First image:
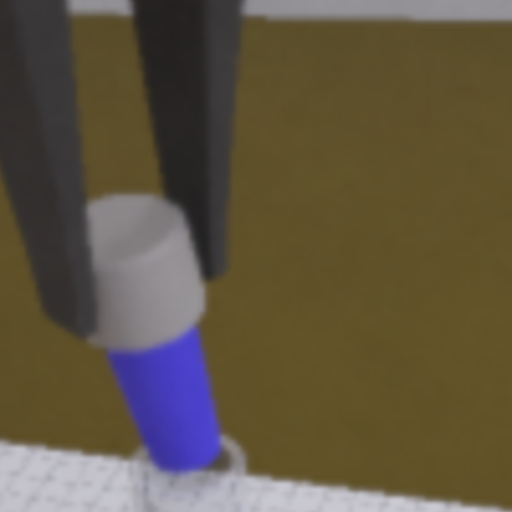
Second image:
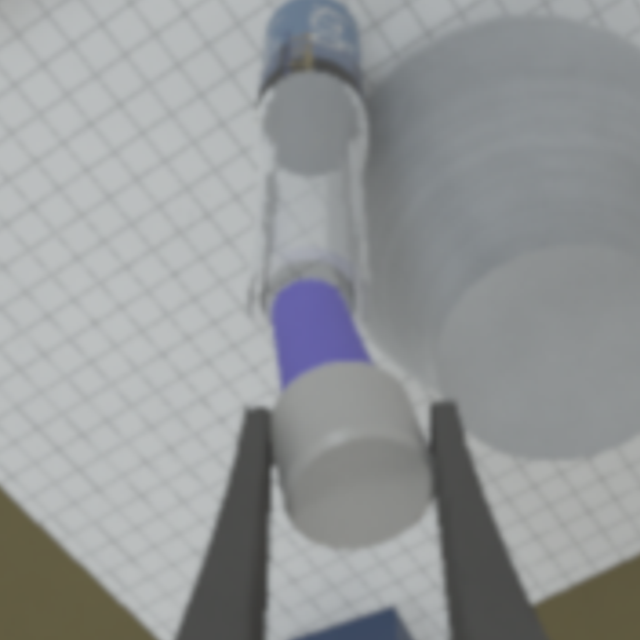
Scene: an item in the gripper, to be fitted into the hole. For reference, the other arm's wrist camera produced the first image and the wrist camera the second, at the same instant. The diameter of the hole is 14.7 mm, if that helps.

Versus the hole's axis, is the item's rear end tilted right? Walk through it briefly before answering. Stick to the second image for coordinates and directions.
Tip at [308, 312]
30 mm back along its center line: [342, 429]
If it were straight, that would be at [306, 431]
The difference has a component of 36.5 px right
At about 7.67 px/mm, that's 36.5 / 7.67 = 4.8 mm
Its rear end leans asin(4.8 / 30) = 9° that way, so its tip points left
Answer: yes
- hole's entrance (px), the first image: [187, 464]
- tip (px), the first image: [185, 449]
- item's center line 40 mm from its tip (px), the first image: [122, 247]
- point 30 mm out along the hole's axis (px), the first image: [167, 306]
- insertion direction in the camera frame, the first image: [-0.03, 0.79, 0.61]
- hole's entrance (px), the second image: [308, 301]
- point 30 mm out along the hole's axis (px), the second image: [306, 417]
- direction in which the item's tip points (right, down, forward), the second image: [-0.18, -0.54, 0.83]
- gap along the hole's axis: 2.9 mm
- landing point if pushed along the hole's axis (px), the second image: [308, 302]
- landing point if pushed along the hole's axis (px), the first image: [187, 463]
